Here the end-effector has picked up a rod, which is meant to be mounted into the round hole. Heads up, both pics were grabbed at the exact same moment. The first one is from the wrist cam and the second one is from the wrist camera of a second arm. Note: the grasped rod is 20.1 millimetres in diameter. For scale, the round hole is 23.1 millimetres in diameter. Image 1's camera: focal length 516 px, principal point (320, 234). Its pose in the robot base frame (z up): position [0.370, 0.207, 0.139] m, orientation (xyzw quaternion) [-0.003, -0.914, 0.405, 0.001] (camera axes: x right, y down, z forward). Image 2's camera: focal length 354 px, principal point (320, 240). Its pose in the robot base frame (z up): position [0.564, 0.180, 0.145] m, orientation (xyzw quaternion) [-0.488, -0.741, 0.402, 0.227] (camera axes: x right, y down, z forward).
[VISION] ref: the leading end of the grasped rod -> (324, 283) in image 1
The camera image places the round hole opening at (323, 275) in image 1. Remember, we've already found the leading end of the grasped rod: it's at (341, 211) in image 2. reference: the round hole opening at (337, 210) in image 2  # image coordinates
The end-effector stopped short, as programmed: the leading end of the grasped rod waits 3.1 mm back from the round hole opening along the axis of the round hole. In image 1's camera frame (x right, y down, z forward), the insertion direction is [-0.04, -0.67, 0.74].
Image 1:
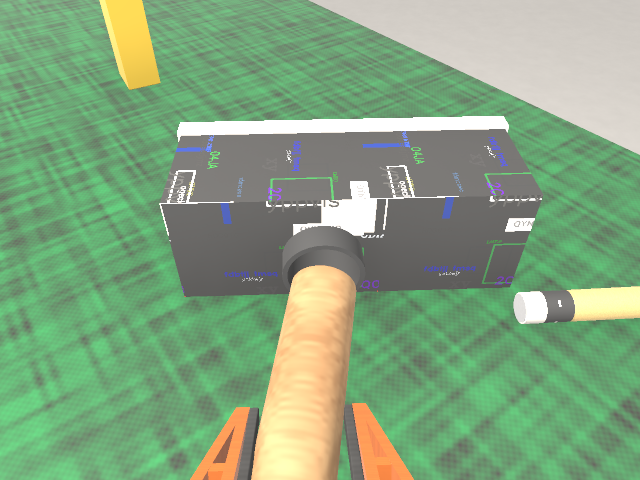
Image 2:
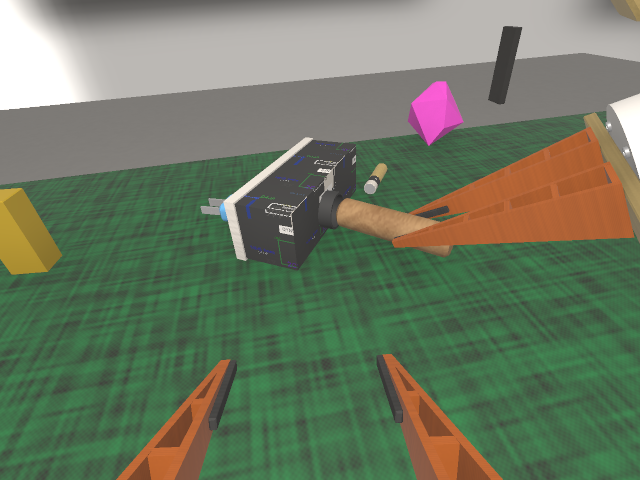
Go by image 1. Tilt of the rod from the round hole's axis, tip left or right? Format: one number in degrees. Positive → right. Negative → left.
9
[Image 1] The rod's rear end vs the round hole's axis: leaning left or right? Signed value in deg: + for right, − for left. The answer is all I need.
-9
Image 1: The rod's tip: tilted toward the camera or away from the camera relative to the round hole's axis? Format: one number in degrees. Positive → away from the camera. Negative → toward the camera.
0
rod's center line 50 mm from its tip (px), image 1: (299, 436)
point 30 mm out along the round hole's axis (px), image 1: (328, 355)
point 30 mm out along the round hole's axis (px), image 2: (379, 217)
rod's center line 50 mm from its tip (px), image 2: (411, 230)
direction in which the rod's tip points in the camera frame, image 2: [-0.84, -0.28, 0.46]
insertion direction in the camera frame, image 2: [-0.92, -0.19, 0.35]
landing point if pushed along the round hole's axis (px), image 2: (337, 210)
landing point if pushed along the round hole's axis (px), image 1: (324, 275)
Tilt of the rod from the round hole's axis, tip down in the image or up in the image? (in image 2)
up
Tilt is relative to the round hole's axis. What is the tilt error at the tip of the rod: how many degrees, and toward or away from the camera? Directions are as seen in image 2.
8° away from the camera
